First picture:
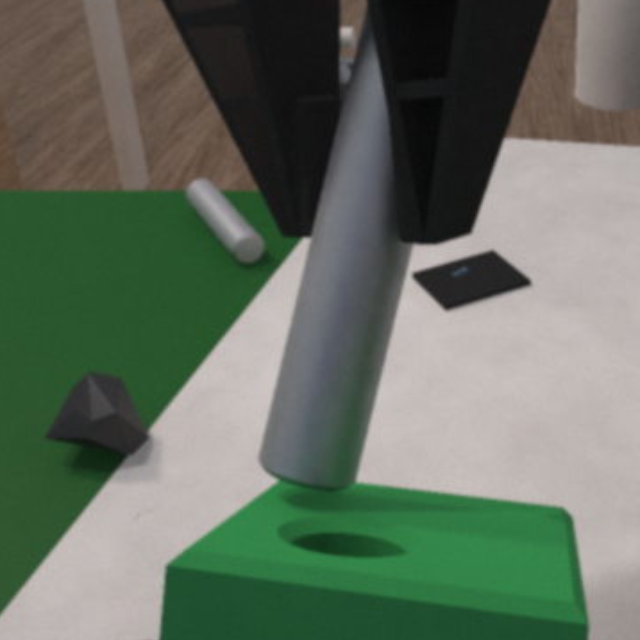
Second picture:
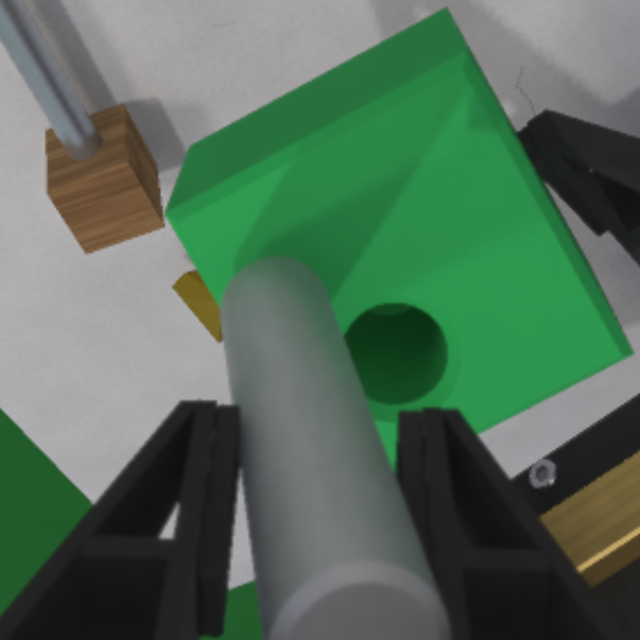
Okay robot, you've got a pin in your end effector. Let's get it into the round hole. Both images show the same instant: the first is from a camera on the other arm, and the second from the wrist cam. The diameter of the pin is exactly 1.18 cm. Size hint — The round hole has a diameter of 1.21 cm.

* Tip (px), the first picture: (305, 476)
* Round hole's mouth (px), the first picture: (349, 535)
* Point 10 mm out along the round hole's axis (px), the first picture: (357, 438)
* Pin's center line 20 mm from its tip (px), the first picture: (345, 311)
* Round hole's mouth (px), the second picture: (395, 359)
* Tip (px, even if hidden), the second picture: (273, 307)
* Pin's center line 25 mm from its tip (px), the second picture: (301, 416)
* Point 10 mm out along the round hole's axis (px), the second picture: (399, 407)
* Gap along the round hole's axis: 2.7 mm
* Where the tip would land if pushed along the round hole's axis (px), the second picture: (275, 296)
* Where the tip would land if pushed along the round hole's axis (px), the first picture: (303, 499)
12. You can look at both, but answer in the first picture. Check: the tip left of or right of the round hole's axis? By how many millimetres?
5.3 mm left
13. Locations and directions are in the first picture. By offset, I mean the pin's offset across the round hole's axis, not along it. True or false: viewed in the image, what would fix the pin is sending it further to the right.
True
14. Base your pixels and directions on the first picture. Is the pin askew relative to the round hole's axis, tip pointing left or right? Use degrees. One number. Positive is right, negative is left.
-8.7
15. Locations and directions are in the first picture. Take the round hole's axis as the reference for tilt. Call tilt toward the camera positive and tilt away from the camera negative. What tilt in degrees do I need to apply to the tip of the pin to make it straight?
+2.9°
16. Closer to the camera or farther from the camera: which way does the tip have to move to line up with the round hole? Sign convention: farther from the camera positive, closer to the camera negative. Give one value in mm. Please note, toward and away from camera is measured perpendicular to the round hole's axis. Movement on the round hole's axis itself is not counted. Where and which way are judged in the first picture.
-14.3
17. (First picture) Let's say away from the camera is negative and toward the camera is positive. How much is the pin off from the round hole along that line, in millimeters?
-14.3 mm
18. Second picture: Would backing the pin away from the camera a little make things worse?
No
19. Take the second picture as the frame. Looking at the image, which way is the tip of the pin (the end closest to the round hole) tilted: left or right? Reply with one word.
left
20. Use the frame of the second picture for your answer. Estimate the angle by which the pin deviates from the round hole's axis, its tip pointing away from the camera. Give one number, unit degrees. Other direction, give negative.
3.5
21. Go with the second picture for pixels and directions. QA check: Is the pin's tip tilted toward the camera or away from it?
The tip is tilted 3.5° away from the camera.
